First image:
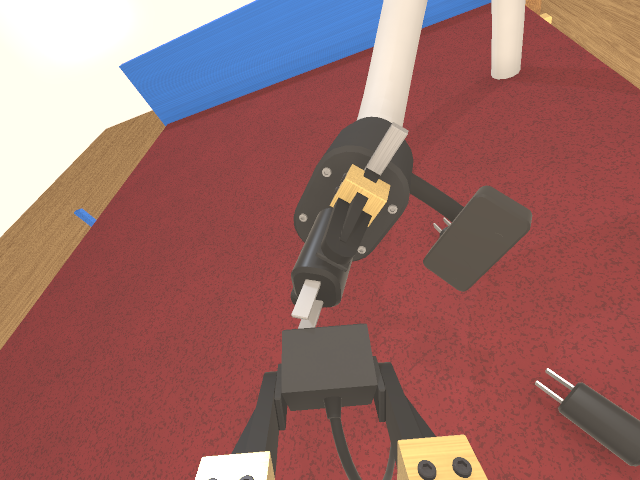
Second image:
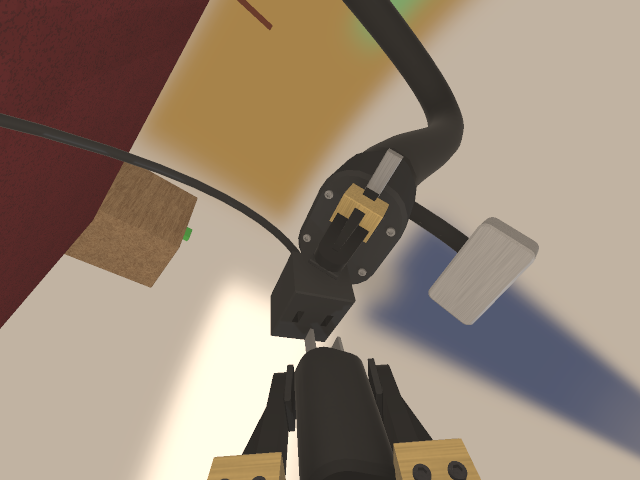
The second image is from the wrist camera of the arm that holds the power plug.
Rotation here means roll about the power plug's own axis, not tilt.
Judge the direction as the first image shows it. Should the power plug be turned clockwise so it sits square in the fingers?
Yes
